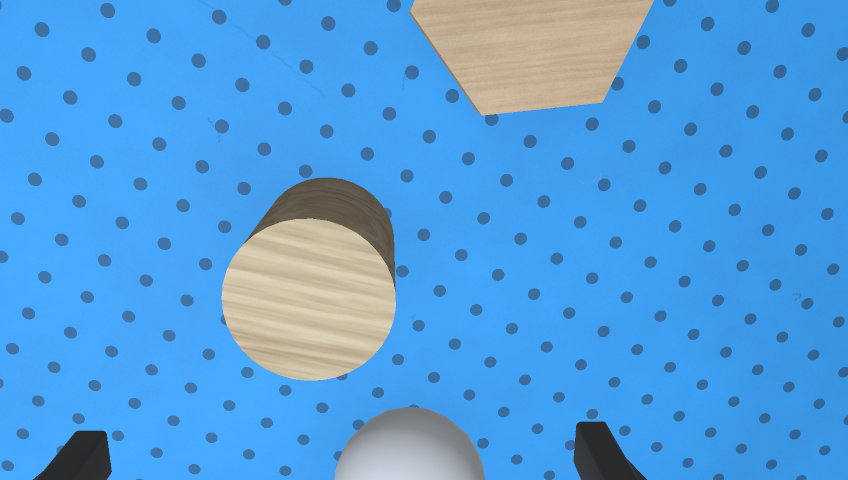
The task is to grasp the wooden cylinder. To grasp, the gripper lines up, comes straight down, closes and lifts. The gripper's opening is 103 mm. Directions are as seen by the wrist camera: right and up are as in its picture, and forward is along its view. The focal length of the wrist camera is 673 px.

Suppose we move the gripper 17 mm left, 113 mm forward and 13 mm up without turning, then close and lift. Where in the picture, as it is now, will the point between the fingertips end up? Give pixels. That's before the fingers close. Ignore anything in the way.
[335, 323]

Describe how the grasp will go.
It slips out as the fingers close.

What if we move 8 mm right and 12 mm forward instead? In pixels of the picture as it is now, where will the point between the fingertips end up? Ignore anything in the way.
[383, 431]

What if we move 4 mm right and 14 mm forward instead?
[370, 429]
